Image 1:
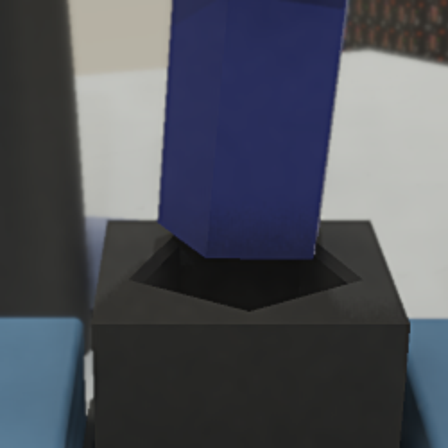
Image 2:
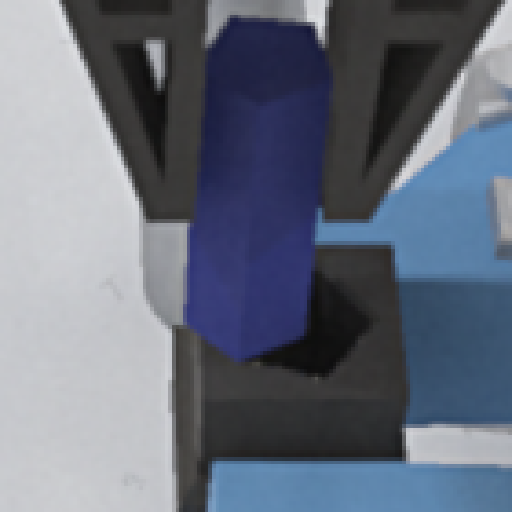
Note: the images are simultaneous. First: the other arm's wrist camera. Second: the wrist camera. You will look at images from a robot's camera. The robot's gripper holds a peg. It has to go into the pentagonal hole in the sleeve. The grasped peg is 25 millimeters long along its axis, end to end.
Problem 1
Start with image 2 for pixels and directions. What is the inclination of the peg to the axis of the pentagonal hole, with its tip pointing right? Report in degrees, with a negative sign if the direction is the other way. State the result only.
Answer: 0

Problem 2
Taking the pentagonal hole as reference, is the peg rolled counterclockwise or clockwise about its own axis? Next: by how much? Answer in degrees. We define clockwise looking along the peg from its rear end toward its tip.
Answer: 27 degrees clockwise

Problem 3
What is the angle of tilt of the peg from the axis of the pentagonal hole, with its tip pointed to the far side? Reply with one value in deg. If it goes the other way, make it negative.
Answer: -4

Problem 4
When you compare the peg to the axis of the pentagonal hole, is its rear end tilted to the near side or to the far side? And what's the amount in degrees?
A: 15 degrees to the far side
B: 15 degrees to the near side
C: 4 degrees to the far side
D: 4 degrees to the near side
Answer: C
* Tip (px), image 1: [244, 232]
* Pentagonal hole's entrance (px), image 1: [244, 266]
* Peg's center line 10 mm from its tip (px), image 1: [264, 40]
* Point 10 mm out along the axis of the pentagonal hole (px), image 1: [249, 65]
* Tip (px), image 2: [245, 314]
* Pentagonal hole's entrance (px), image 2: [300, 319]
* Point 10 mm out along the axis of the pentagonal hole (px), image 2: [310, 232]
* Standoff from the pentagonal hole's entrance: 0.4 mm
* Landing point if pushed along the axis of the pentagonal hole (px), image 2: [244, 318]
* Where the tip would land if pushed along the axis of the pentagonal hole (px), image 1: [244, 239]

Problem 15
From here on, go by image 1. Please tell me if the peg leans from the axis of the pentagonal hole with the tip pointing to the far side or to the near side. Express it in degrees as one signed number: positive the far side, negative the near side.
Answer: 0
